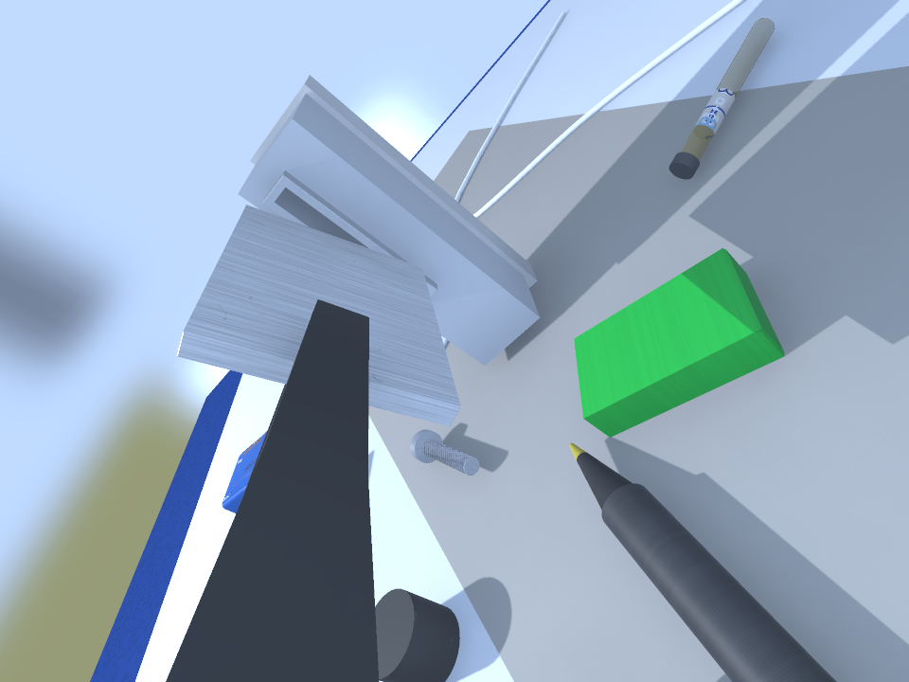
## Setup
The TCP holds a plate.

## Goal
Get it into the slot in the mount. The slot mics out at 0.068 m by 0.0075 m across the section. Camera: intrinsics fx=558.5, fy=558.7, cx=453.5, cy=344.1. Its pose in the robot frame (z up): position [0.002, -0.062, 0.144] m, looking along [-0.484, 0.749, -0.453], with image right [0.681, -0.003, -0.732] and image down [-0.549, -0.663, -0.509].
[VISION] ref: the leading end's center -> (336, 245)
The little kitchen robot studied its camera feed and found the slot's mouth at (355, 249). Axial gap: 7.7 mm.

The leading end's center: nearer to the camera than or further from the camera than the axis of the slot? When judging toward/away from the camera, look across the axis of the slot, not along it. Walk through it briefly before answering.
Leading end at (336, 245), slot at (355, 249)
Gap along the axis ≈ 7.7 mm
Pushed straight in, it lands at (338, 236)
Its miss has a component of 9.3 px nearer to the camera
Scale that way ≈ 2.33 px/mm
Offset = 9.3 / 2.33 = 4.0 mm
Final answer: Nearer
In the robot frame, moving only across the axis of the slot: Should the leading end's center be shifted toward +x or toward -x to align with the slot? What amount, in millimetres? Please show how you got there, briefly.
Move to the right ≈ 7.3 mm, along [0.47, 0.06, -0.88]
Move further from the camera ≈ 4.0 mm, along [-0.87, -0.11, -0.48]
x: 7.3 × 0.47 + 4.0 × -0.87 = 0.0 mm
Final answer: 0.0 mm
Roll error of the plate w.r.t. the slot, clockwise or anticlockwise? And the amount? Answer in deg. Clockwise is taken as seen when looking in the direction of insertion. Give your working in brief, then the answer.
Across its leading end, its midline runs from (244, 213) to (419, 274)
Matched to the slot, that would run from (256, 188) to (405, 295)
So it's rolled about 17° anticlockwise
Final answer: Anticlockwise, 17°
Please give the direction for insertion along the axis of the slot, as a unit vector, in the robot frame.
[-0.12, 0.99, 0.00]
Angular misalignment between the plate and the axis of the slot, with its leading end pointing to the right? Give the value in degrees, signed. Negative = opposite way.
-3
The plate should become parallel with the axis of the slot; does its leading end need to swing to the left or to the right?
Right
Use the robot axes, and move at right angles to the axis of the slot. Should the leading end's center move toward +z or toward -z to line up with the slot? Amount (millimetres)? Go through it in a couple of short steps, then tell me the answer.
Move to the right ≈ 7.3 mm, along [0.47, 0.06, -0.88]
Move further from the camera ≈ 4.0 mm, along [-0.87, -0.11, -0.48]
z: 7.3 × -0.88 + 4.0 × -0.48 = -8.3 mm
Final answer: -z, 8.3 mm
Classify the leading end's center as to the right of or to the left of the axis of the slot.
Left
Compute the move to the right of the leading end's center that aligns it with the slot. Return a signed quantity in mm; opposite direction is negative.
7.3
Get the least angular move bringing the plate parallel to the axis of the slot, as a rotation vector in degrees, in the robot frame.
[0, 0, -6]
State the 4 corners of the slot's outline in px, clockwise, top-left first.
(285, 187), (427, 291), (415, 302), (274, 202)
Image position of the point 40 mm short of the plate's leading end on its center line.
(334, 292)
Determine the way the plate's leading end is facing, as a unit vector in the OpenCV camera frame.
[-0.16, -0.52, 0.84]
